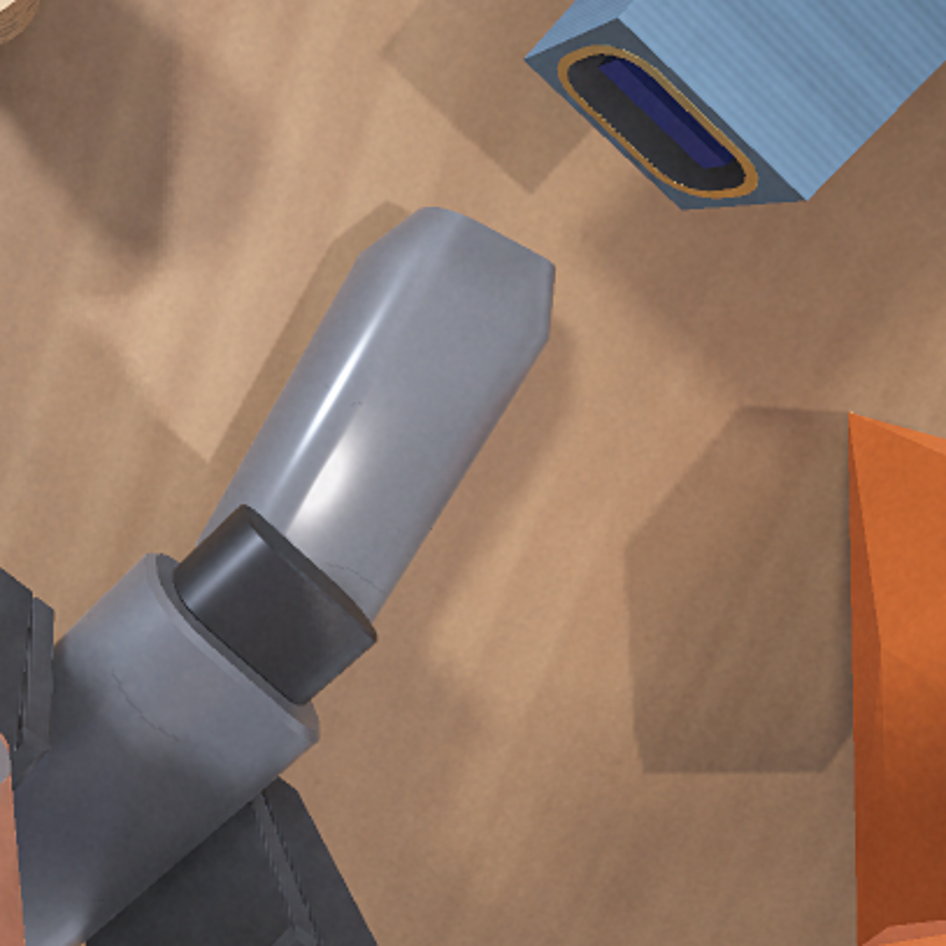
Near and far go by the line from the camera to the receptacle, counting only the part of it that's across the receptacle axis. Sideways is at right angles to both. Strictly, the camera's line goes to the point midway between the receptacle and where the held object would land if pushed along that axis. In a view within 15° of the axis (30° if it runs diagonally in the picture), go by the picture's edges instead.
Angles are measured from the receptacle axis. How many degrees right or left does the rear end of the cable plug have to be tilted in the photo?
4° right.
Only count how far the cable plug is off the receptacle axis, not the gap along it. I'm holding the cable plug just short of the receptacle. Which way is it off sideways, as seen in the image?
Right.
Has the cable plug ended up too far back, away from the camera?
No
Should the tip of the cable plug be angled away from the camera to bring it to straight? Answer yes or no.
yes
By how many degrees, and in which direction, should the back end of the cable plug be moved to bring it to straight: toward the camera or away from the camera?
2°, toward the camera
